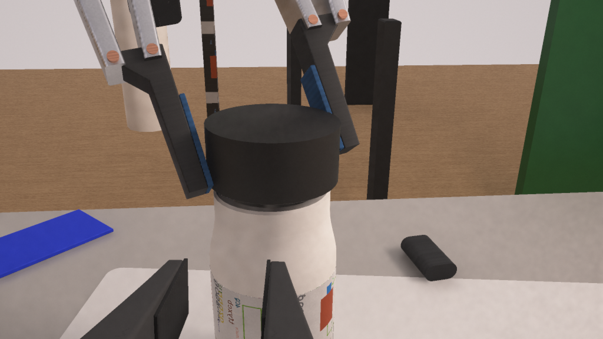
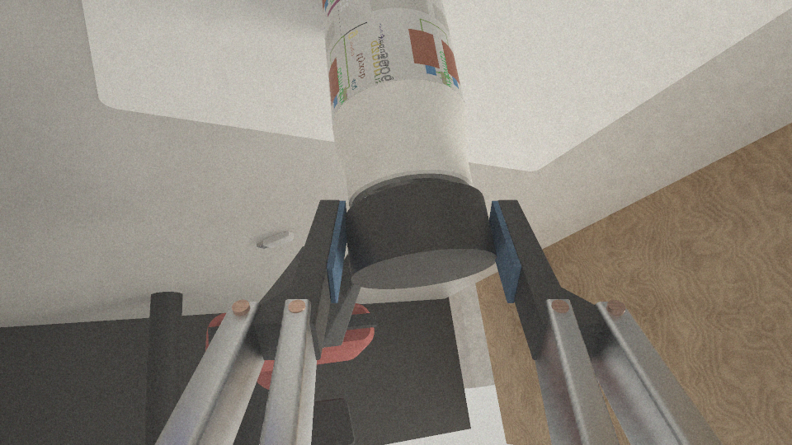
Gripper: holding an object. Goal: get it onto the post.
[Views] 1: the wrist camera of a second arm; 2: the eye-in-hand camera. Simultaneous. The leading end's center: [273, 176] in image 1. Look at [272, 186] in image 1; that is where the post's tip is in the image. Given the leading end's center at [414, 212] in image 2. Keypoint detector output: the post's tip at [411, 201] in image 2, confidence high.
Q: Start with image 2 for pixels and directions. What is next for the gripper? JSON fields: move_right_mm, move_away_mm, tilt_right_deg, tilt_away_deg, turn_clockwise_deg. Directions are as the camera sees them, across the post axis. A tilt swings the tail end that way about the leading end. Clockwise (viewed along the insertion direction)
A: {"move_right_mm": -0.5, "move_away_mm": -0.1, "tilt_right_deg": 0, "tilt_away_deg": 0, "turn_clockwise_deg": 0}
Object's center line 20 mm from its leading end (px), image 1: [273, 131]
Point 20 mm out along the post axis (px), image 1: [271, 142]
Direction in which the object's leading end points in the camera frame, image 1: [-0.02, 0.92, 0.38]
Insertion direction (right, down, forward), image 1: [-0.01, 0.93, 0.38]
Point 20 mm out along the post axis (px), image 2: [418, 249]
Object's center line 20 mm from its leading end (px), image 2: [422, 260]
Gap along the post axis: 5 mm
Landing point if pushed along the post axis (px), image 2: [412, 201]
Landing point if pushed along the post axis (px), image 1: [273, 186]
